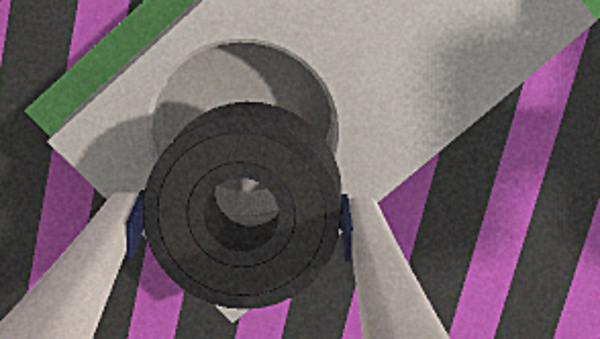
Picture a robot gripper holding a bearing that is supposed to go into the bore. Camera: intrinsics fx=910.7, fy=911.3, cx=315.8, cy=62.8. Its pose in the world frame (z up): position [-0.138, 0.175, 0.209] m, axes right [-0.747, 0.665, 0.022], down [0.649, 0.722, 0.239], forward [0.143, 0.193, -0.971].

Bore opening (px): (243, 132)
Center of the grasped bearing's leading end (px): (250, 192)
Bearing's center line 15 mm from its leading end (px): (241, 214)
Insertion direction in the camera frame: [-0.02, -0.24, 0.97]
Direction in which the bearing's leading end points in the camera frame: [0.04, -0.15, 0.99]
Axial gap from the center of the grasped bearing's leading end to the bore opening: 9.3 mm
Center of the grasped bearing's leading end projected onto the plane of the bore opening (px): (252, 175)
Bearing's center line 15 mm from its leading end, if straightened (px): (246, 221)

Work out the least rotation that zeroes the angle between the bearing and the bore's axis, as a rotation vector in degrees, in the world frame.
[-6, 1, 0]

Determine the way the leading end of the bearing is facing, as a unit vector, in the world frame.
[0.02, 0.11, -0.99]

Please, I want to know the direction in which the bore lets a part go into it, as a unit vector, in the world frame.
[0.00, 0.00, -1.00]

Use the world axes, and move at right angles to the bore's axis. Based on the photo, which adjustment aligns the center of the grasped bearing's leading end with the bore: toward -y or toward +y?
-y

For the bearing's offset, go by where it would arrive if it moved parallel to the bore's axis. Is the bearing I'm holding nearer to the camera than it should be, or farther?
It's farther than it should be.

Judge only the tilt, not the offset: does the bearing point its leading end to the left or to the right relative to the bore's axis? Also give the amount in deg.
Right, 4°
